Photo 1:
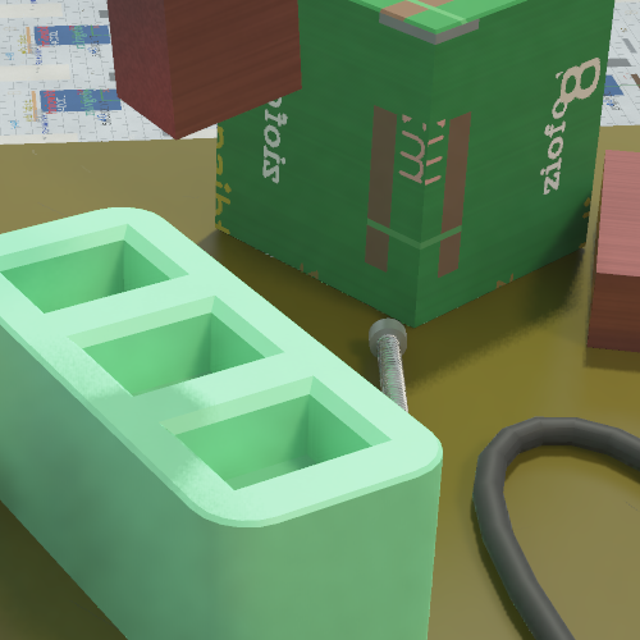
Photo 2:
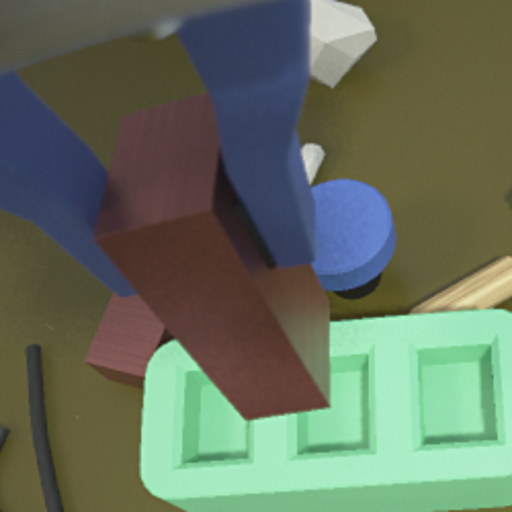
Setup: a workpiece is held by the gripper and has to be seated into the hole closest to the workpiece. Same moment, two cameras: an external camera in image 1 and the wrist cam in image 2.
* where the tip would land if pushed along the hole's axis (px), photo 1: [205, 332]
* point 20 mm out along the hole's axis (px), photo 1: [175, 240]
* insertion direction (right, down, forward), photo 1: [-0.01, 0.84, 0.55]
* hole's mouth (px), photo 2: [330, 400]
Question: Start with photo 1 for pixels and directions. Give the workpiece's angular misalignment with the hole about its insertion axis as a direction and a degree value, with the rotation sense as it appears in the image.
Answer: anticlockwise 3 deg
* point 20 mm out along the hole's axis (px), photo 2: [312, 373]
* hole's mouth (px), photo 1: [174, 344]
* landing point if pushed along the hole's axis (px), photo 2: [334, 425]
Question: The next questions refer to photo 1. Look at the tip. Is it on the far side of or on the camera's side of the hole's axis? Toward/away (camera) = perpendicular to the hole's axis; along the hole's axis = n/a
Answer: far side
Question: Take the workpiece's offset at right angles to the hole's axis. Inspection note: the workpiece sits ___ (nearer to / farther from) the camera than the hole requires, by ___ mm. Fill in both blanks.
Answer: Farther from, 4.3 mm
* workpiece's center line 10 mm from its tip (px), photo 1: [205, 38]
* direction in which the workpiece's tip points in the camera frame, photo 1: [0.07, 0.77, 0.63]
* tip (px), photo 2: [287, 359]
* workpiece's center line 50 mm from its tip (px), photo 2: [188, 201]
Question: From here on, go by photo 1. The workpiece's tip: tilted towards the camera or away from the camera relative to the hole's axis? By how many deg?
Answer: away, 6°
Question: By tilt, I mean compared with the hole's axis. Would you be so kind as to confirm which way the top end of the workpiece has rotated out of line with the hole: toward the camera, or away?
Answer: Toward
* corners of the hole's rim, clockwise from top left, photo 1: [81, 338], [211, 302], [268, 350], [135, 388]
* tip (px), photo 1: [209, 93]
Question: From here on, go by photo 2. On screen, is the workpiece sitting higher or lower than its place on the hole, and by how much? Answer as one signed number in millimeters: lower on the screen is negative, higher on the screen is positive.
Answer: -6.6 mm
